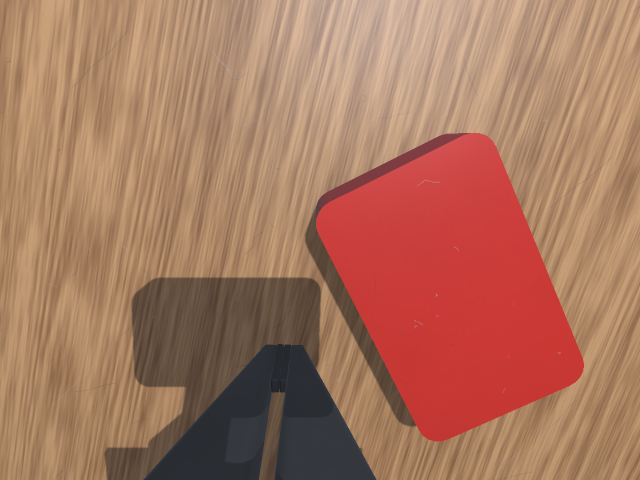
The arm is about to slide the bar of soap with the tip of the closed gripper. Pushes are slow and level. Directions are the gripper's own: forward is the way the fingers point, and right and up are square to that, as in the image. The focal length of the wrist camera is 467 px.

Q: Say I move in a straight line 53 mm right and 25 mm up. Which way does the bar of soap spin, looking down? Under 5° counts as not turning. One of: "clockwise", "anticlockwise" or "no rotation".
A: no rotation

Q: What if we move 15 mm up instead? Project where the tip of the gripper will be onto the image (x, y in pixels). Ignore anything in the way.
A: [284, 309]

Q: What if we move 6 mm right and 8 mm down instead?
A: [301, 370]

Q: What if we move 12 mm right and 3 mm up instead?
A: [318, 342]
